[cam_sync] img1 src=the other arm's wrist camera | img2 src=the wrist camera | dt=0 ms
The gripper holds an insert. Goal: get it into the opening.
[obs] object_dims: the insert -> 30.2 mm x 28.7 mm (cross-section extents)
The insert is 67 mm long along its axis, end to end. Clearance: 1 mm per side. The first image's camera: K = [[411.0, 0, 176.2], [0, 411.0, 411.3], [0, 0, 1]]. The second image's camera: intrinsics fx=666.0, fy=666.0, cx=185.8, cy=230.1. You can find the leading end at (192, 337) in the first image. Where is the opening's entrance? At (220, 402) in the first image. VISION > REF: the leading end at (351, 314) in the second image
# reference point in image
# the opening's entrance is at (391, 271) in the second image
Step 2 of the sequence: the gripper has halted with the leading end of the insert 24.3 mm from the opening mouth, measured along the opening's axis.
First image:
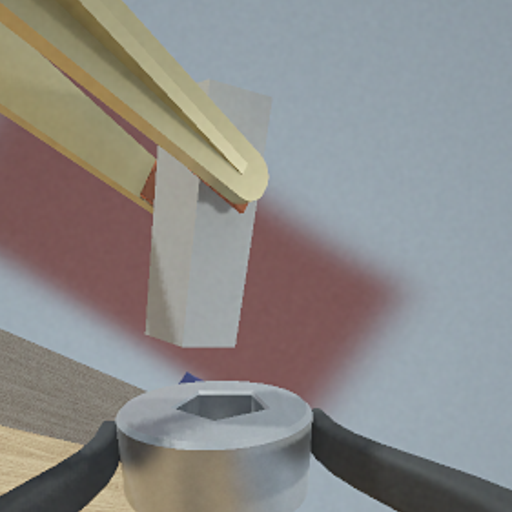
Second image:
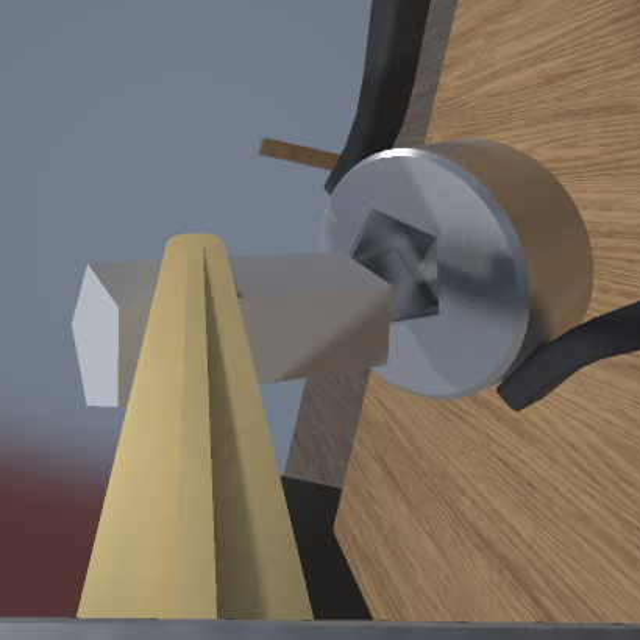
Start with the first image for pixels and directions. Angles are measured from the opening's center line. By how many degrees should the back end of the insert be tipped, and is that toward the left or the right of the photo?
9°, toward the left.
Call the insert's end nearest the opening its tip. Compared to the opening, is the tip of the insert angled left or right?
Left.
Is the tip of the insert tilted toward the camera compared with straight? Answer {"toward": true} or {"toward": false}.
{"toward": false}
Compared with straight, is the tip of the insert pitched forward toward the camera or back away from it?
The tip is pitched back away from the camera.
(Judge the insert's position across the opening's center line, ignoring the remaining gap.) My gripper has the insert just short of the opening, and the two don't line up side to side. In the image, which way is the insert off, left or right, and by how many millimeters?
Left, 9.2 mm
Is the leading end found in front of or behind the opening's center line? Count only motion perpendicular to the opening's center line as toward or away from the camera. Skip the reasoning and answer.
in front
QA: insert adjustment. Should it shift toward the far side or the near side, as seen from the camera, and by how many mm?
Far side, 2.2 mm
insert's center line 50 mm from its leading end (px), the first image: (210, 169)
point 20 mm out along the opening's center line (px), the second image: (339, 286)
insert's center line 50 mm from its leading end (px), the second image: (169, 333)
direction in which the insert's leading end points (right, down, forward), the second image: [0.89, -0.02, 0.45]
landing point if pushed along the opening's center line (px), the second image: (416, 293)
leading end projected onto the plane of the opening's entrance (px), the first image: (195, 405)
